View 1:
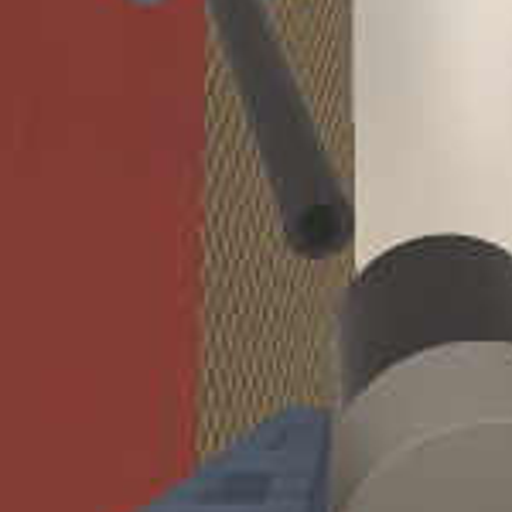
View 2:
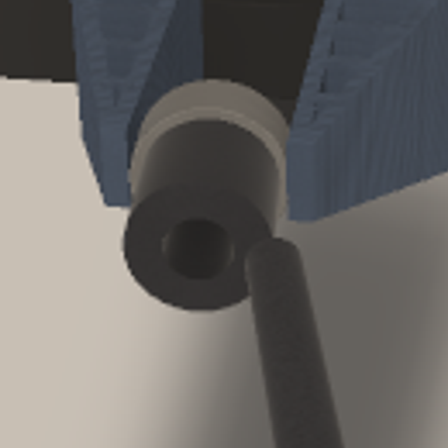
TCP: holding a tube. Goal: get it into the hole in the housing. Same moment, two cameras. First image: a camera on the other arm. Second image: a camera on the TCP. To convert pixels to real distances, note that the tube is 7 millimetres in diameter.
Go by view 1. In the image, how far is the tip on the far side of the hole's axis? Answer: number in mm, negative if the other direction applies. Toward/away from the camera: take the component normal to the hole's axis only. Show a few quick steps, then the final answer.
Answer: View 1: tip at (320, 226), hole at (439, 328)
View 2: tip at (273, 262), hole at (198, 249)
Let g be the gap along the axis, d the offset away from view 1's camera, and s the offset to the right in view 1
s ≈ -9.5 mm
In view 1 it looks 11.6 mm out along the axis: 0.54 g - 0.84 d - 0.05 s = 11.6
In view 2 it looks 0.1 mm out along the axis: 0.5 g + 0.87 d + 0.06 s = 0.1
Solving: g = 11.5 mm, d = -5.8 mm
So: -5.8

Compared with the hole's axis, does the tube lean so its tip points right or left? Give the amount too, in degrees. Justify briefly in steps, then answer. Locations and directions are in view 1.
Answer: Tip at (320, 226)
50 mm back along its center line: (247, 36)
If it were straight, that would be at (303, 32)
The difference has a component of 55.7 px left
At about 8.02 px/mm, that's 55.7 / 8.02 = 6.9 mm
Its rear end leans asin(6.9 / 50) = 8° that way, so its tip points right
So: 8° right

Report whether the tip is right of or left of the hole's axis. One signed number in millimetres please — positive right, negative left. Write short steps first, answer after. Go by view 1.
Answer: Tip at (320, 226), hole at (439, 328)
Gap along the axis ≈ 11.5 mm
Pushed straight in, it lands at (325, 289)
Its miss has a component of 107.4 px left
Scale that way ≈ 11.25 px/mm
Offset = 107.4 / 11.25 = 9.5 mm
So: -9.5

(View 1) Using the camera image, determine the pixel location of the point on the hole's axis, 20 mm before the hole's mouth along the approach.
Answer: (417, 220)

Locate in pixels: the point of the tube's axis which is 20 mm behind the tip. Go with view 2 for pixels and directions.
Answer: (290, 352)

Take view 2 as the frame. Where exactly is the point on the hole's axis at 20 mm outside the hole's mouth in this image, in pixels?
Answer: (183, 333)

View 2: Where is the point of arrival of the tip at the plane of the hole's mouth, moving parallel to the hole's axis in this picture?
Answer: (277, 218)
